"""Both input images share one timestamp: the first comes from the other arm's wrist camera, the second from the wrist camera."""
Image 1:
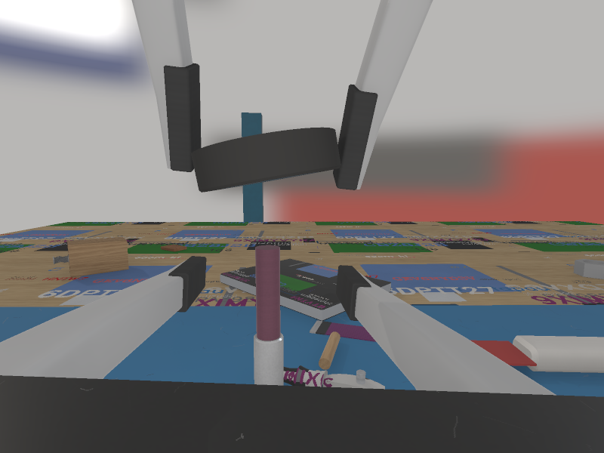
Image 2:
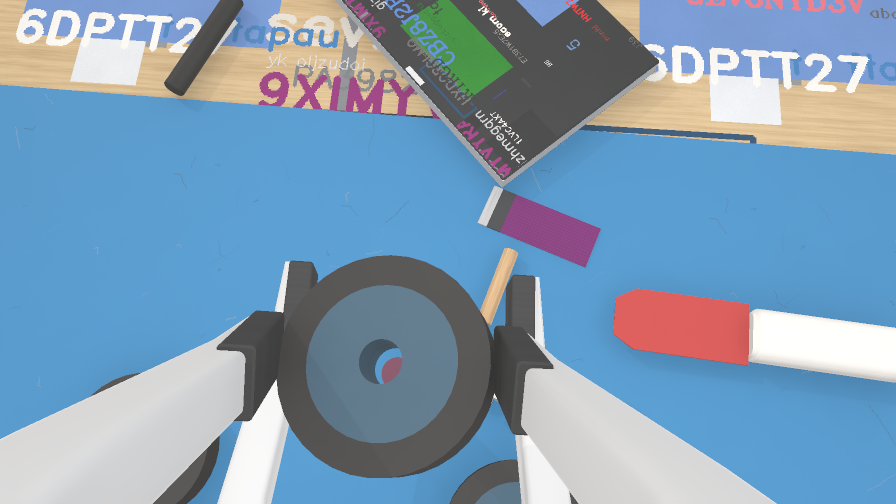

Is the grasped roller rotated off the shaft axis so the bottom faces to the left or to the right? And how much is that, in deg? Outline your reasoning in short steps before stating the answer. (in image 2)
Bottom at (395, 369)
10 mm back along its center line: (384, 363)
If it were straight, that would be at (391, 363)
The difference has a component of 7.3 px to the left
At about 4.18 px/mm, that's 7.3 / 4.18 = 1.7 mm
Its top leans asin(1.7 / 10) = 10° that way, so its bottom points to the right
So: right, 10 degrees

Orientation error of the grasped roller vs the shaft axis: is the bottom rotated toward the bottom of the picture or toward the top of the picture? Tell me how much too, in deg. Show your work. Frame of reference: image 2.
Bottom at (395, 369)
10 mm back along its center line: (384, 363)
If it were straight, that would be at (391, 363)
The difference has a component of 0.4 px toward the top of the picture
At about 4.21 px/mm, that's 0.4 / 4.21 = 0.1 mm
Its top leans asin(0.1 / 10) = 1° that way, so its bottom points toward the bottom of the picture
So: down, 1 degree

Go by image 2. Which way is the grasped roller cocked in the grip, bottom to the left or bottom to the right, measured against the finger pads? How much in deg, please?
right, 16 degrees

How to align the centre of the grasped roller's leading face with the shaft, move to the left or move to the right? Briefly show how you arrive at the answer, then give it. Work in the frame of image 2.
Bottom at (395, 369), shaft at (397, 373)
Gap along the axis ≈ 25.5 mm
Pushed straight on, it lands at (402, 380)
Its miss has a component of 5.4 px to the right
Scale that way ≈ 3.45 px/mm
Offset = 5.4 / 3.45 = 1.6 mm
So: left

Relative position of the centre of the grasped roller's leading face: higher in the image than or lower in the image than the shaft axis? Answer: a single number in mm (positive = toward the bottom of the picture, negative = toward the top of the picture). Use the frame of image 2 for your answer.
1.9
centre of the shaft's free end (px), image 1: (267, 247)
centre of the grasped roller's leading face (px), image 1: (271, 180)
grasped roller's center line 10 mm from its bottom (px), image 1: (266, 153)
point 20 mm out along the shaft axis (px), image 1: (267, 195)
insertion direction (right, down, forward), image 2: [0.02, 0.29, 0.96]
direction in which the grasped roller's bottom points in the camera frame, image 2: [0.19, 0.30, 0.94]
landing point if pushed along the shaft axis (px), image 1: (271, 248)
